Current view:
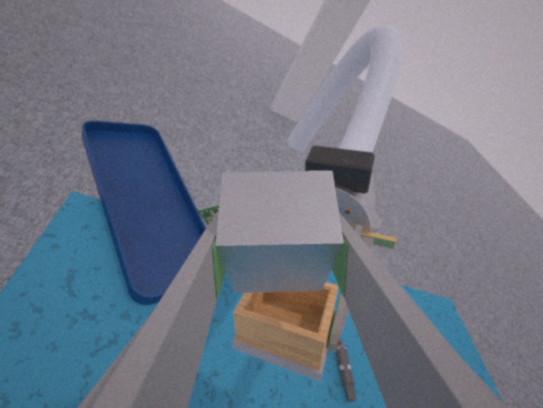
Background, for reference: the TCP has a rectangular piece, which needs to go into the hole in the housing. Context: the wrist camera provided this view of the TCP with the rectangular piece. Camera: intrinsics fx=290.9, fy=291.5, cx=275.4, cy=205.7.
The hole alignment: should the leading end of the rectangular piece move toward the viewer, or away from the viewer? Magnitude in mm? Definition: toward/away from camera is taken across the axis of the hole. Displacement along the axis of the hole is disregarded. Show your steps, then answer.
Leading end at [277, 262], hole at [288, 298]
Gap along the axis ≈ 31.1 mm
Pushed straight in, it lands at [276, 305]
Its miss has a component of 7.5 px toward the viewer
Scale that way ≈ 1.52 px/mm
Offset = 7.5 / 1.52 = 4.9 mm
Final answer: away, 4.9 mm
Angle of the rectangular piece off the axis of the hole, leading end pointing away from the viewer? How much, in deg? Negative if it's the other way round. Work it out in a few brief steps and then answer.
If it were straight, the rectangular piece would be seen about 46° from end-on
It's seen about 21° from end-on
Its tail end leans 46 - 21 = 25° toward the viewer, so its leading end points away from the viewer
Final answer: 25
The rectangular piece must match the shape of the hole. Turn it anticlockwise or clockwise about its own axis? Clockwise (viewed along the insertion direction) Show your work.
Across its leading end, its midline runs from [236, 263] to [318, 261]
Matched to the hole, that would run from [240, 249] to [317, 276]
So it's rolled about 22° anticlockwise
Final answer: clockwise
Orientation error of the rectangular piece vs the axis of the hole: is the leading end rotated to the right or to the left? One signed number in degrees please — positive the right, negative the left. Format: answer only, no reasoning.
-1
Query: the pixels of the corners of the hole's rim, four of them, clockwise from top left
[264, 270], [329, 288], [317, 332], [244, 308]
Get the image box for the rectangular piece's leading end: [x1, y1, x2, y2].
[235, 234, 321, 292]
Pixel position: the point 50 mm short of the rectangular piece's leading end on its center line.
[278, 205]
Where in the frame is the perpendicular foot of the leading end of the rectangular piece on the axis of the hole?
[290, 255]
